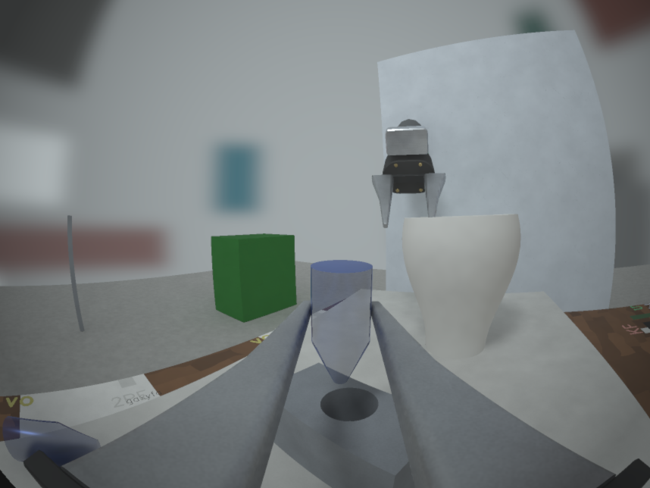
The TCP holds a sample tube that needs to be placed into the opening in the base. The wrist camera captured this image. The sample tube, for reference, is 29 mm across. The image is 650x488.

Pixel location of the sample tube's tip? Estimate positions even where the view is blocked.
(340, 380)
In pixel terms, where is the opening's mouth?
(349, 403)
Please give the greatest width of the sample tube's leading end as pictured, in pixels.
14 px
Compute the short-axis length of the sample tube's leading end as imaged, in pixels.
8 px
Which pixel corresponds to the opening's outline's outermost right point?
(378, 401)
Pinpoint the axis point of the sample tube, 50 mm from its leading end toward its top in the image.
(341, 295)
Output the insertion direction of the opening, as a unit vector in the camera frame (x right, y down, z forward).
[0.02, 1.00, -0.07]
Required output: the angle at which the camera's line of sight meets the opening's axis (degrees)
50°
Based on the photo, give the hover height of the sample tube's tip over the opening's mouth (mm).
14 mm
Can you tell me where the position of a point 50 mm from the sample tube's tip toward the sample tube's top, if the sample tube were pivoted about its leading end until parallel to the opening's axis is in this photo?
(338, 294)
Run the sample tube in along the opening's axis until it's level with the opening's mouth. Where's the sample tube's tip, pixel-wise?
(340, 399)
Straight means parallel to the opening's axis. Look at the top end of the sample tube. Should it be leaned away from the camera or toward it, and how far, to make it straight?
Away from the camera, 2 degrees
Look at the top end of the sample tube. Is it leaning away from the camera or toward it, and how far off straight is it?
Toward the camera, 2 degrees
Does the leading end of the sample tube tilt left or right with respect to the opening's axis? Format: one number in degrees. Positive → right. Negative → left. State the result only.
-1
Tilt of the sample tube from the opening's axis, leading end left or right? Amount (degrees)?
left, 1°
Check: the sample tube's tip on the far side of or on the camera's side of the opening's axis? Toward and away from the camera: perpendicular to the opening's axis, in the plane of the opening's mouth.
far side
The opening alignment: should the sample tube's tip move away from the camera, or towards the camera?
towards
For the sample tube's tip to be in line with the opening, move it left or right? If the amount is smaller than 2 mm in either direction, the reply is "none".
right
